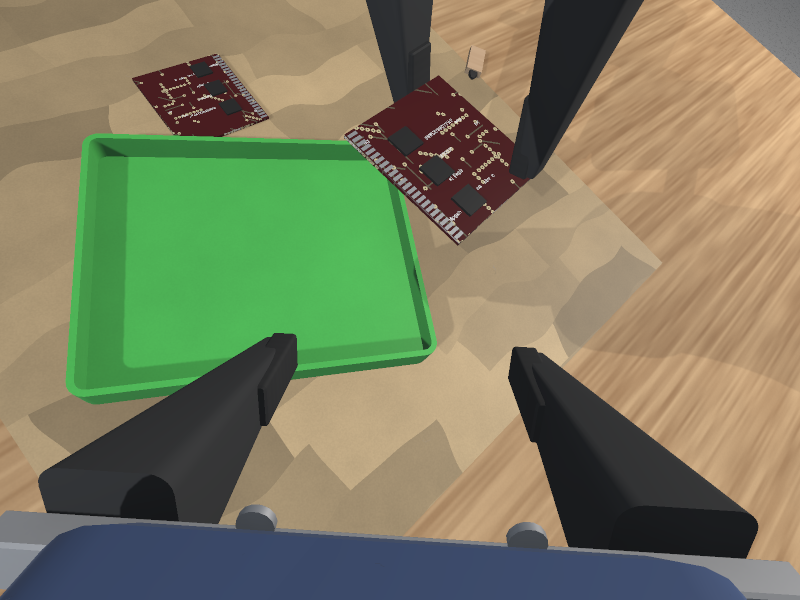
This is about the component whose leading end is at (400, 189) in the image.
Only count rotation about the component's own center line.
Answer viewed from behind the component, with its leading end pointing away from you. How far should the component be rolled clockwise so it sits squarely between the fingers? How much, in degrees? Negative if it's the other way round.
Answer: 20
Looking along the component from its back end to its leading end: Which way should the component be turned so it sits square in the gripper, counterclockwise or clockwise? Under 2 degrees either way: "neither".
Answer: Clockwise
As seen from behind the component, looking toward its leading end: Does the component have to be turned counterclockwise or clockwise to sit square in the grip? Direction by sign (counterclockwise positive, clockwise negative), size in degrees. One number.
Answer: -20
